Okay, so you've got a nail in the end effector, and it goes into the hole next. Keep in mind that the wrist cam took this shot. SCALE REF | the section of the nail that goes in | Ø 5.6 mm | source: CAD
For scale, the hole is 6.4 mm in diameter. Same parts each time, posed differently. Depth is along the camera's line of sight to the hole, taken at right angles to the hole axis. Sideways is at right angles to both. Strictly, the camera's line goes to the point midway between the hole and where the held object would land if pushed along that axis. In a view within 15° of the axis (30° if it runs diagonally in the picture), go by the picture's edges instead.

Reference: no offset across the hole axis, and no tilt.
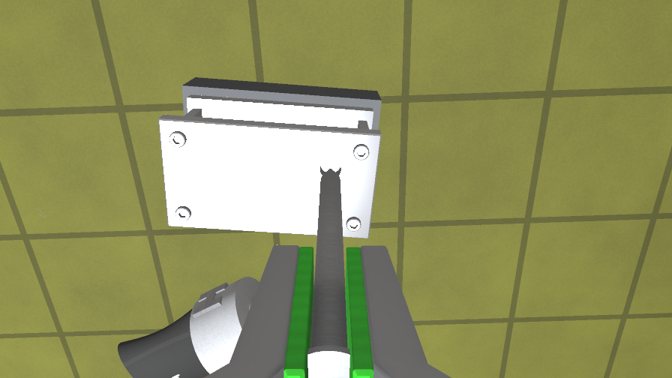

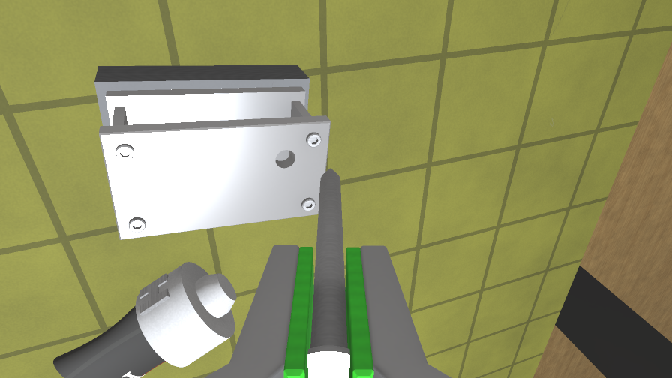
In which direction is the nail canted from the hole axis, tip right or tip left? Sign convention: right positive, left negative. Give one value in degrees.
13
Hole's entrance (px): [285, 159]
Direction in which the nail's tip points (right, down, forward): [-0.01, -0.41, 0.91]

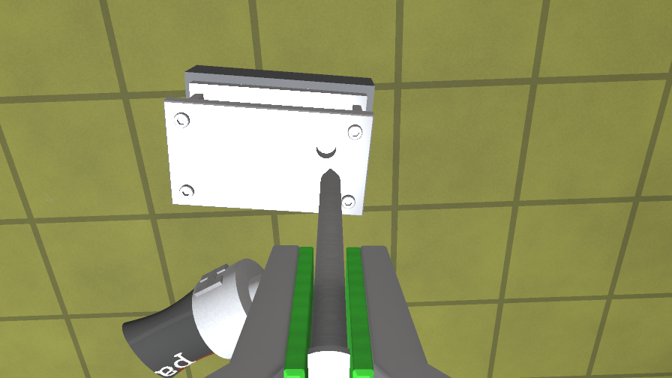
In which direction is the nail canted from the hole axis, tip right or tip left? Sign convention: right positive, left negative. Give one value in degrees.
0
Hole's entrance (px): [326, 149]
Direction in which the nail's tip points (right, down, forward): [-0.01, -0.41, 0.91]

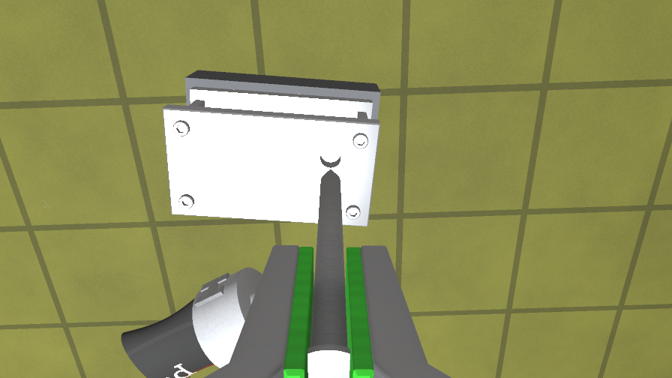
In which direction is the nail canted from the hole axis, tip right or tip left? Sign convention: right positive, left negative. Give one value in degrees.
0
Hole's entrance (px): [330, 158]
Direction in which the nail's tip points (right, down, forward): [-0.01, -0.40, 0.91]

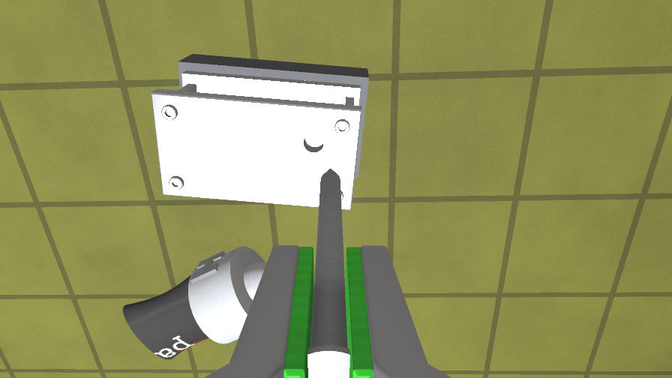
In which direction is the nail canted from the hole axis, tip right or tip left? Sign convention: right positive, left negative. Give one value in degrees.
-2
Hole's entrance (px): [313, 143]
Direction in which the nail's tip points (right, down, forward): [-0.01, -0.41, 0.91]

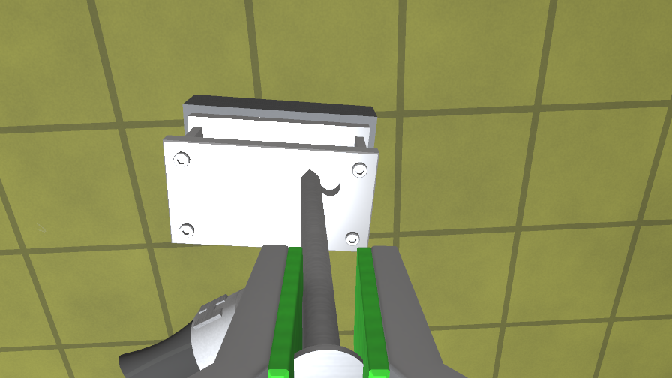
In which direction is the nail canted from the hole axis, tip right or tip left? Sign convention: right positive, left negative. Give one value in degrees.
-3
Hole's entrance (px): [330, 186]
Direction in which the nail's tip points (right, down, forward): [-0.08, -0.40, 0.91]

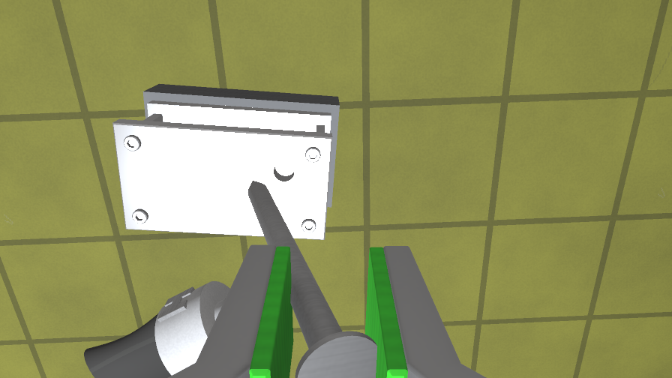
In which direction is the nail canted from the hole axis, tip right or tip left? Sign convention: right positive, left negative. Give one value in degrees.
-16
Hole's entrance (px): [284, 171]
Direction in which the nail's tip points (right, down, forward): [-0.32, -0.34, 0.88]

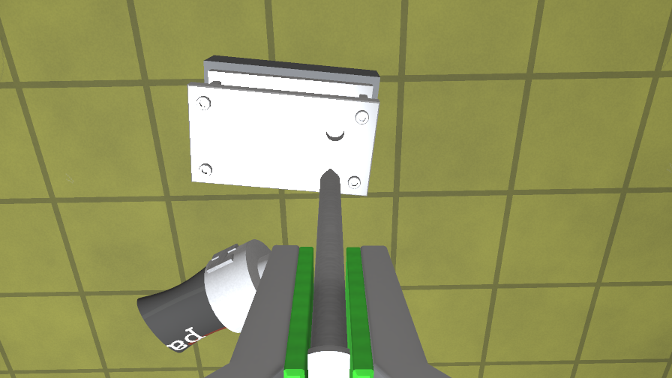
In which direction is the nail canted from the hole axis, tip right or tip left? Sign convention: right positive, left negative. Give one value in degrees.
0
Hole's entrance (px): [335, 132]
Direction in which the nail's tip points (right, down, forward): [-0.01, -0.41, 0.91]
